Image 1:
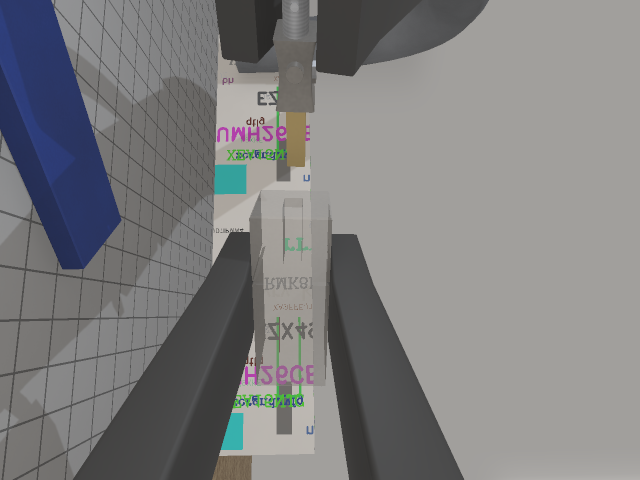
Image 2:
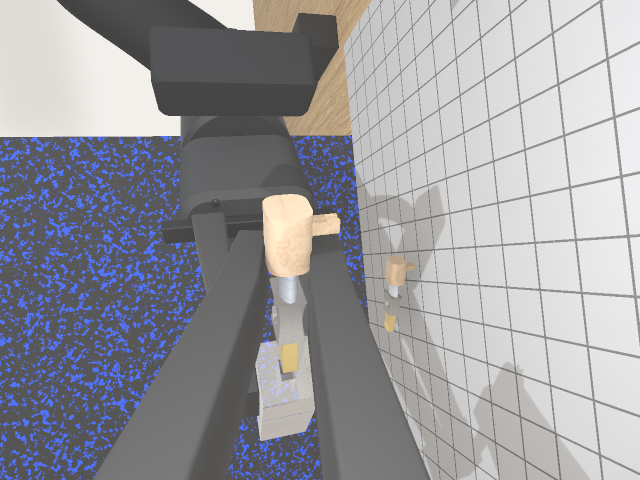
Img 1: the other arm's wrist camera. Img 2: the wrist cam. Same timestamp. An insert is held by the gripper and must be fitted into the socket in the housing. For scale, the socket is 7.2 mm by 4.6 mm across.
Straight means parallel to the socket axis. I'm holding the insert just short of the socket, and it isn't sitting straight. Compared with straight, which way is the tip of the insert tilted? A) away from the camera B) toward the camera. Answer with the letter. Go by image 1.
A
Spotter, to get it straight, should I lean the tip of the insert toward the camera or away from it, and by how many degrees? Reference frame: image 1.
Toward the camera, 20°
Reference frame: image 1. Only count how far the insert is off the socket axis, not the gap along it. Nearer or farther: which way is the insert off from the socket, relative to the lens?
Farther
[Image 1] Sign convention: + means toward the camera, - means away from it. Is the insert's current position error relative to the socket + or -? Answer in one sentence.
The error is -.
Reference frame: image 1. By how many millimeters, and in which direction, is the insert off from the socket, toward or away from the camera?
1.9 mm away from the camera
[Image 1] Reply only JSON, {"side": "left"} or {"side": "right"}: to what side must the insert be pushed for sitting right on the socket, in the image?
{"side": "left"}
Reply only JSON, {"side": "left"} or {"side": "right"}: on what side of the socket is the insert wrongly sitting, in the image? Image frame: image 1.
{"side": "right"}
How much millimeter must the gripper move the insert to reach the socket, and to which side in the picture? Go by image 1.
0.8 mm to the left
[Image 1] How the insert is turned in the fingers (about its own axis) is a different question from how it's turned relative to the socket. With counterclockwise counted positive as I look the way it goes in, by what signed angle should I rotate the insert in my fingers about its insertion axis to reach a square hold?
-14°
